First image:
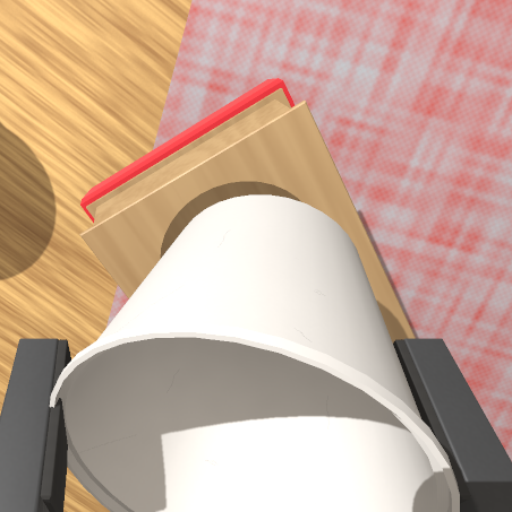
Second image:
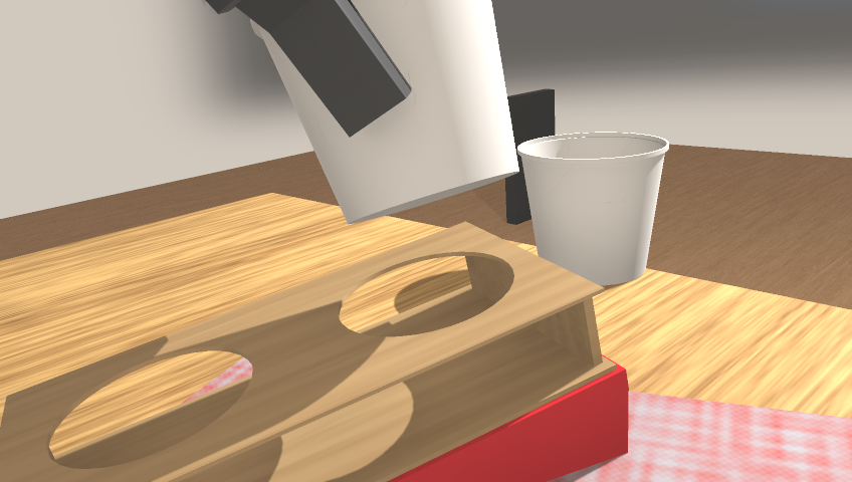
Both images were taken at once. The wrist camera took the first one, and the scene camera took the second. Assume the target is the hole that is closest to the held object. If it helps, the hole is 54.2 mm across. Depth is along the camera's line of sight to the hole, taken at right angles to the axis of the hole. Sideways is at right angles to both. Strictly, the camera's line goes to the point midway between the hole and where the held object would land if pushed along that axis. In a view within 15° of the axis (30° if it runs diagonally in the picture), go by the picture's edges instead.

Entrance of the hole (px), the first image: (239, 256)
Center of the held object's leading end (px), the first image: (261, 275)
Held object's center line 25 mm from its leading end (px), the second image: (407, 114)
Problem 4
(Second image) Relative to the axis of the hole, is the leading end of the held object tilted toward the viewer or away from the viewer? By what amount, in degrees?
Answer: 19.9° toward
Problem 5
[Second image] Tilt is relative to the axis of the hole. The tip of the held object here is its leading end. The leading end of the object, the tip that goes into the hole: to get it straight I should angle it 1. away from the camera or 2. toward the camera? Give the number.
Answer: 1
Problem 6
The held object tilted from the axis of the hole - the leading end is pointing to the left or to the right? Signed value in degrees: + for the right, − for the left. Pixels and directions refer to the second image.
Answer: 3.3
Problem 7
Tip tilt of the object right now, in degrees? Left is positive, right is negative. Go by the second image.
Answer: -3.3°
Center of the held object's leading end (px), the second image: (433, 198)
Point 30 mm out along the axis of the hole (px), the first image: (260, 305)
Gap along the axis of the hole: 2.80 cm
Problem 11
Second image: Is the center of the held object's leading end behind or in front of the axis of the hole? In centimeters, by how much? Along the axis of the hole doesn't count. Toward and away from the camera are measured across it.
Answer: 0.16 cm in front
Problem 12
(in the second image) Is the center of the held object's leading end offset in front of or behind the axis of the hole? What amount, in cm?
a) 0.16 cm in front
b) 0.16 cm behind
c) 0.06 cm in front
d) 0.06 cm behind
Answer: a
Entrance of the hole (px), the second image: (425, 290)
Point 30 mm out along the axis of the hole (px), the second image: (401, 197)
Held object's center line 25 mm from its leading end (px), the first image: (251, 337)
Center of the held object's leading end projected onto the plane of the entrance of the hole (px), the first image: (241, 233)
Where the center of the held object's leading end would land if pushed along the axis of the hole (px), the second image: (453, 285)
